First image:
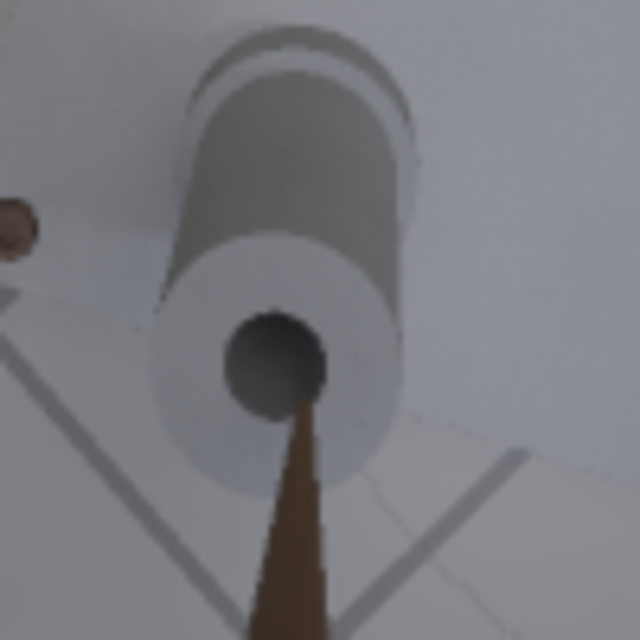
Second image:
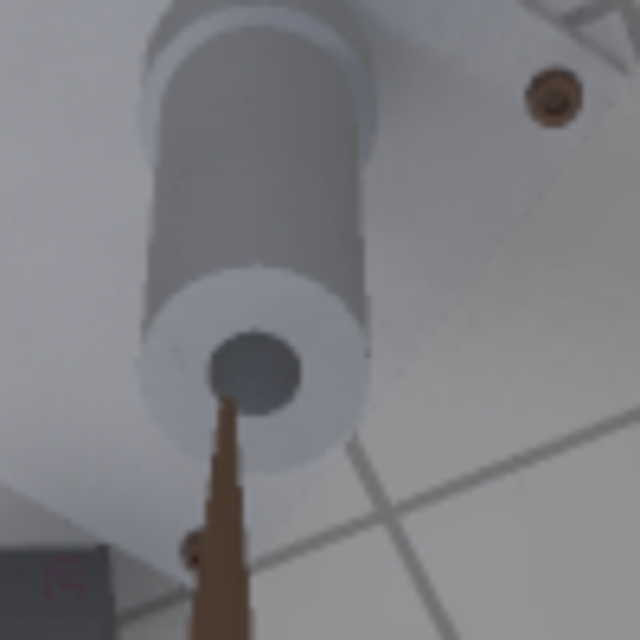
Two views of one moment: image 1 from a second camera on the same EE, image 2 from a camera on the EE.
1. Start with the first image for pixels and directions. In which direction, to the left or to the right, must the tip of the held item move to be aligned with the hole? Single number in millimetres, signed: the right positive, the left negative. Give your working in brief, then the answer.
Tip at x=304, y=408, hole at x=275, y=366
Gap along the axis ≈ 6.8 mm
Pushed straight in, it lands at x=307, y=373
Its miss has a component of 32.5 px to the right
Scale that way ≈ 13.28 px/mm
Offset = 32.5 / 13.28 = 2.4 mm
So: -2.4
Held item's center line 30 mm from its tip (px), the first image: x=290, y=598
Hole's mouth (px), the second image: x=254, y=374
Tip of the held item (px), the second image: x=227, y=403
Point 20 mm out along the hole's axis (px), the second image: x=252, y=504
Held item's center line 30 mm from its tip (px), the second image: x=221, y=616
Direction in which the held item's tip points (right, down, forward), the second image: [0.01, -0.67, 0.74]
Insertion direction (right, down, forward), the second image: [0.01, -0.67, 0.74]
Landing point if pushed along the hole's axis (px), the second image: x=228, y=361
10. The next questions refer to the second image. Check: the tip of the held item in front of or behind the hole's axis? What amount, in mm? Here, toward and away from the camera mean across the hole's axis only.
In front, 1.1 mm
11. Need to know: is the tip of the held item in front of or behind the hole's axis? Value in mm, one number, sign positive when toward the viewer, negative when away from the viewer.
1.1
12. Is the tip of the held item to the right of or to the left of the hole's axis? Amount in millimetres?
Left, 2.2 mm
